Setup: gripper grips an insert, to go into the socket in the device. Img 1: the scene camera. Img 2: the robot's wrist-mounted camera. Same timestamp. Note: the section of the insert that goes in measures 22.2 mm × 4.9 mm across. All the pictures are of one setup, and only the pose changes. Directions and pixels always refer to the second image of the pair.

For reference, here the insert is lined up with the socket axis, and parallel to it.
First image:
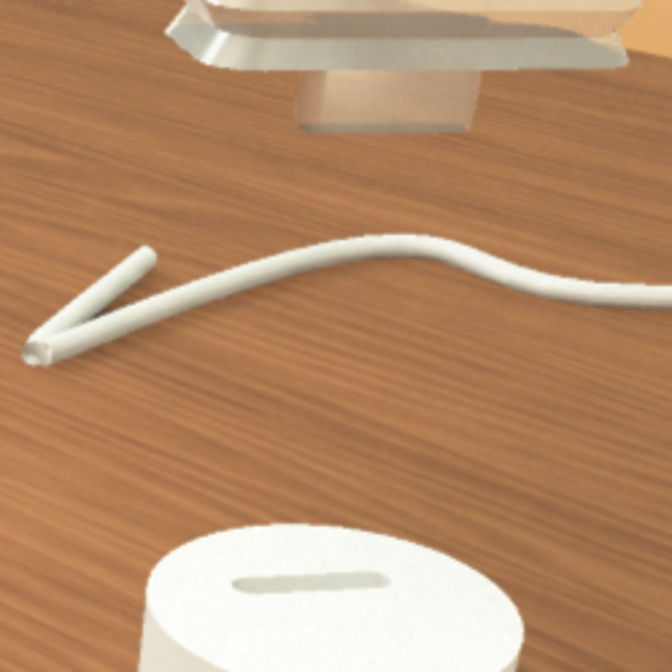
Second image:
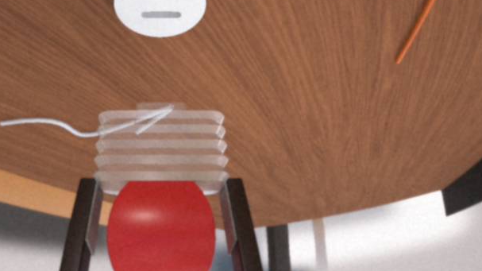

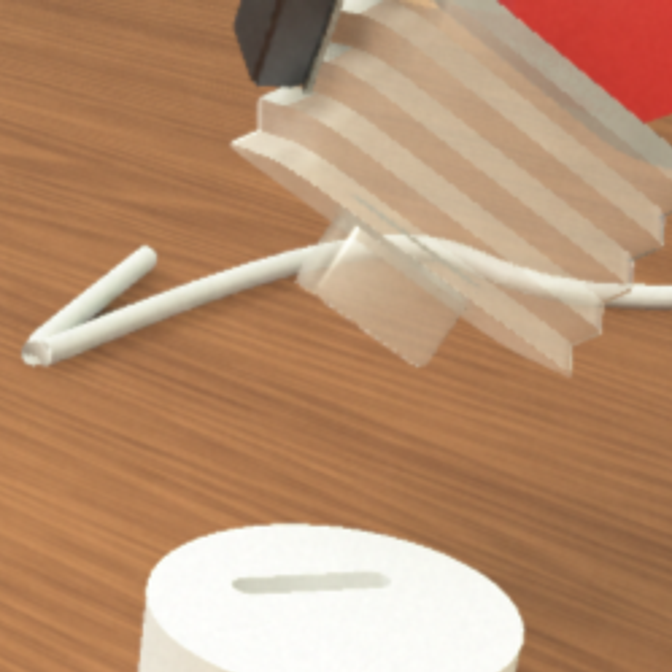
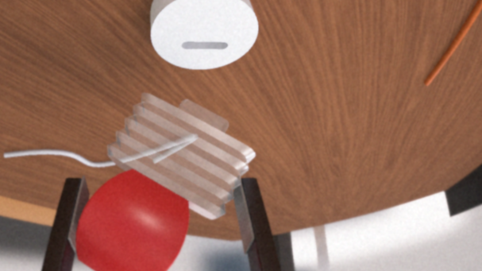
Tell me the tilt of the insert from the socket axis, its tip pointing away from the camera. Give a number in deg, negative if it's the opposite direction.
-1

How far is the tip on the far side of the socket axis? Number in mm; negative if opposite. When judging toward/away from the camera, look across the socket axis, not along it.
3.9

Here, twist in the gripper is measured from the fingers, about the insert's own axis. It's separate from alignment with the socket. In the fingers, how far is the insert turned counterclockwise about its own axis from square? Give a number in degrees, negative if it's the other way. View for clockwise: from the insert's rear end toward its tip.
2

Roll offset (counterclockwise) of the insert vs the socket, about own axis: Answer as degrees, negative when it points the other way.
0
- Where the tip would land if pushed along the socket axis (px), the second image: (197, 52)

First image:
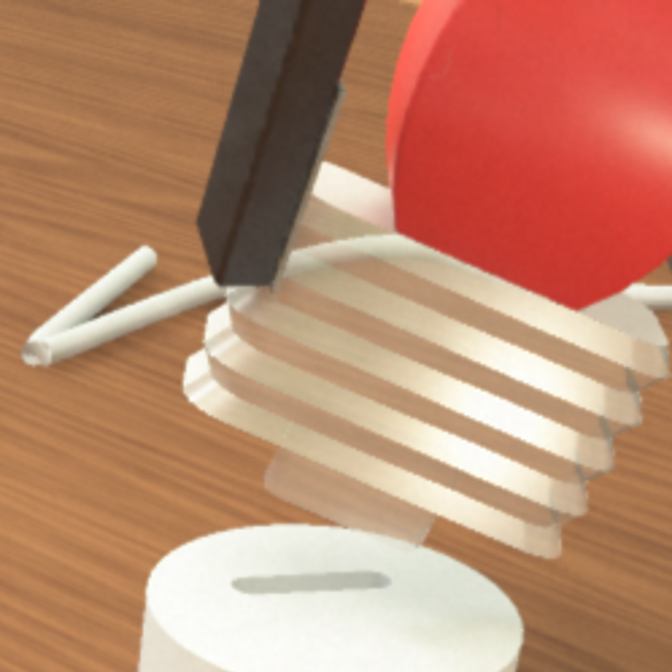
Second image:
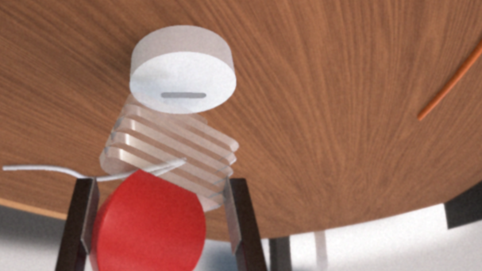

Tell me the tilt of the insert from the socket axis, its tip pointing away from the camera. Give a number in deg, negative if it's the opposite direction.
6

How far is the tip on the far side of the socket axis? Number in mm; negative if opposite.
-5.9

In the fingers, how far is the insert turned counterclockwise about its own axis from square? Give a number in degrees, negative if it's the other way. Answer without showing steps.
-21

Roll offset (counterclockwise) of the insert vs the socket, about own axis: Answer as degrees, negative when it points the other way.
-20
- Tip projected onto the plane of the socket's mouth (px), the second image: (184, 88)

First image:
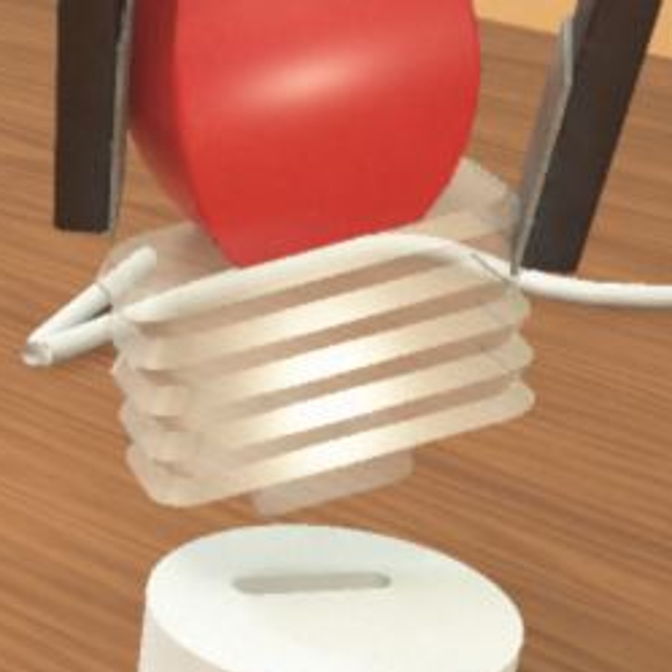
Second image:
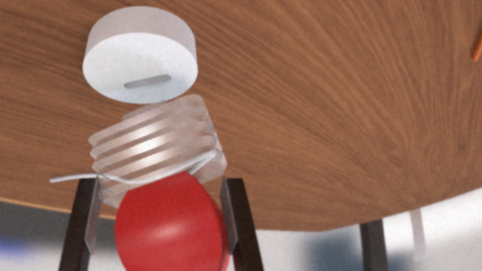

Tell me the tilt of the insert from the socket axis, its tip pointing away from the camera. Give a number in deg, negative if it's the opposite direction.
5

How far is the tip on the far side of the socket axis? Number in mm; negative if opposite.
5.9

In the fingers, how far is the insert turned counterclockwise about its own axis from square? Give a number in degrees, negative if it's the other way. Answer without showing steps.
20

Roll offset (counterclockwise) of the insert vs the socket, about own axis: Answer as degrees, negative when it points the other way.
0
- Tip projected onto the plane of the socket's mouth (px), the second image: (144, 89)

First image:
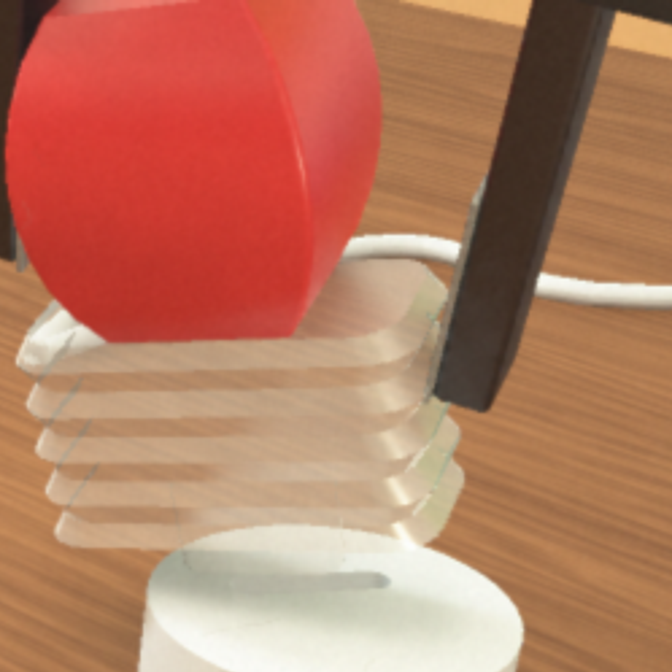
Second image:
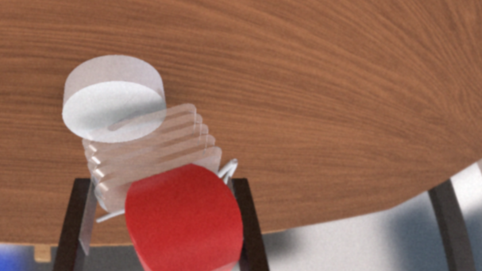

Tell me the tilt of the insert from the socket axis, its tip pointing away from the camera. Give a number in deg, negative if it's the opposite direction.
10

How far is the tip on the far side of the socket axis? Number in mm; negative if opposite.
-5.7

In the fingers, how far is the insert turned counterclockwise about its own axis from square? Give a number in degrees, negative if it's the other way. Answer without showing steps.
3

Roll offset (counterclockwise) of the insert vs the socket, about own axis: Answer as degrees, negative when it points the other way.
-36
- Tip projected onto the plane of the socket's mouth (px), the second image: (135, 113)
